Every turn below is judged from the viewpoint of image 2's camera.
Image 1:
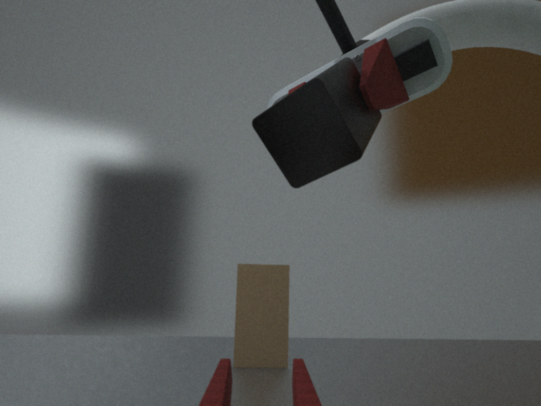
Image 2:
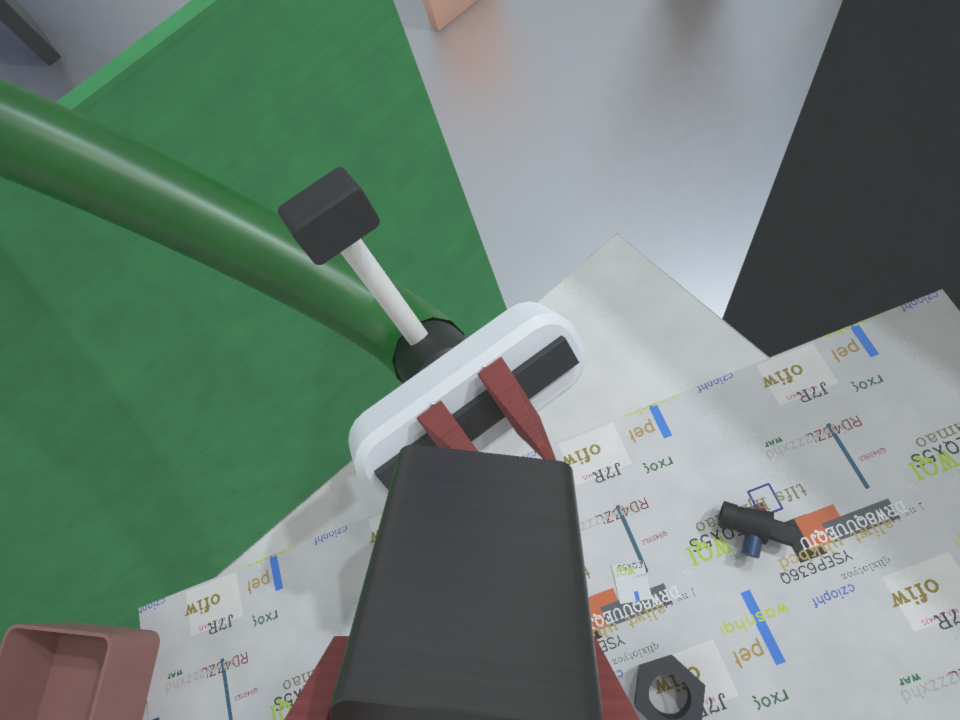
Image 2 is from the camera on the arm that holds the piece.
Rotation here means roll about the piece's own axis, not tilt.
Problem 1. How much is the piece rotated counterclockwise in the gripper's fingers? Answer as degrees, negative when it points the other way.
-6

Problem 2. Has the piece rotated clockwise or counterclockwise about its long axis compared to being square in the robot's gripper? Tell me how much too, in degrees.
Clockwise, 6 deg
